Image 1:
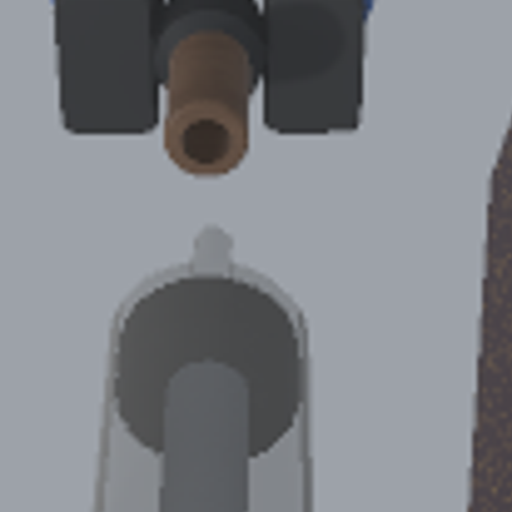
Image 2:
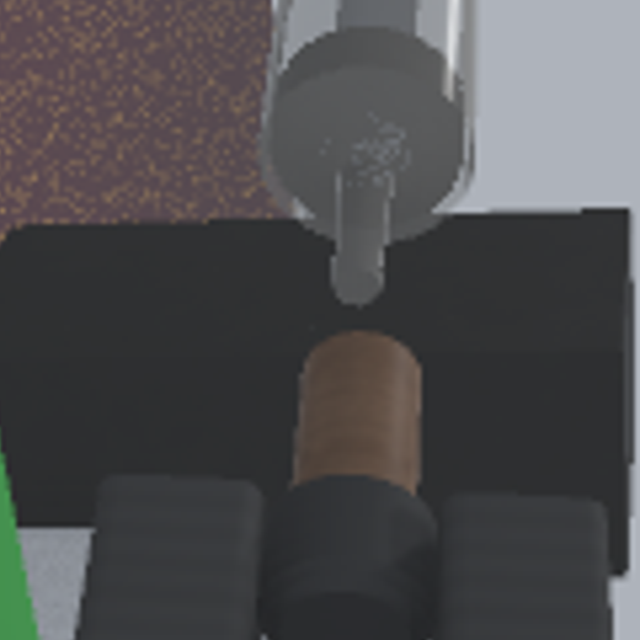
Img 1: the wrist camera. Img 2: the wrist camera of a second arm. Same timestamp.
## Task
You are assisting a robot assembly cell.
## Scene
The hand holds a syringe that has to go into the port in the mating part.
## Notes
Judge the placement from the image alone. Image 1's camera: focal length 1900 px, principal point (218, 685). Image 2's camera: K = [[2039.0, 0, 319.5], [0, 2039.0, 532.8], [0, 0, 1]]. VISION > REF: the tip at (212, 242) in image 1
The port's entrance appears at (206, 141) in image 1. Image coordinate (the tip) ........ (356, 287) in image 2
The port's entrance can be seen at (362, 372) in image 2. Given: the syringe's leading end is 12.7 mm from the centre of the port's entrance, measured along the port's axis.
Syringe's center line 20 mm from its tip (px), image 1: (208, 373)
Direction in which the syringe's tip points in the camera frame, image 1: [0.02, -0.72, 0.69]
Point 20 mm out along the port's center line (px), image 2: (374, 195)
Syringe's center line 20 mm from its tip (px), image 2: (368, 129)
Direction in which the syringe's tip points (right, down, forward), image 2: [-0.06, 0.73, -0.68]
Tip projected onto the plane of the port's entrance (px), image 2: (348, 403)
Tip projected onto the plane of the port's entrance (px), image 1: (215, 170)

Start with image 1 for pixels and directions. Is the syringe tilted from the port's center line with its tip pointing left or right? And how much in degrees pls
0°

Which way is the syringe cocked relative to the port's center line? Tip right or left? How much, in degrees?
0°

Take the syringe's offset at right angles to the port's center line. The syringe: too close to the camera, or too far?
Too far

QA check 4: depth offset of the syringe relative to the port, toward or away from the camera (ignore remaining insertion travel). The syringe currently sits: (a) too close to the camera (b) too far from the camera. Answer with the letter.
b

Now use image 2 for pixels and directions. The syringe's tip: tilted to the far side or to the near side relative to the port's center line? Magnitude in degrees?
0°

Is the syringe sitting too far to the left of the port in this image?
Yes
